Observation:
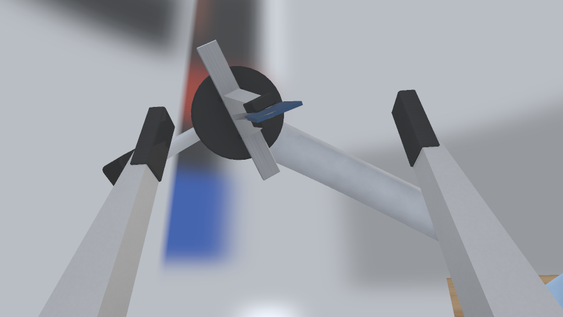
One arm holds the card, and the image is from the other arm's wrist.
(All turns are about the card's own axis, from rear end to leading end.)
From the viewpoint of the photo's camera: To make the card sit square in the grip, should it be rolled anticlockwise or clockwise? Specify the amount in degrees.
5.1° anticlockwise

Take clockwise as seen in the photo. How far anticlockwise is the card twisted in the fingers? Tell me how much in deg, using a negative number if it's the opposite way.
-5.1

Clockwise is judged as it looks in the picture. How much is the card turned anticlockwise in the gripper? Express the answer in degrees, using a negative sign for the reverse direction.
-5.1

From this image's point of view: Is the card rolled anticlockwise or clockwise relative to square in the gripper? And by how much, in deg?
5.1° clockwise

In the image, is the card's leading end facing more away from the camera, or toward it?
toward
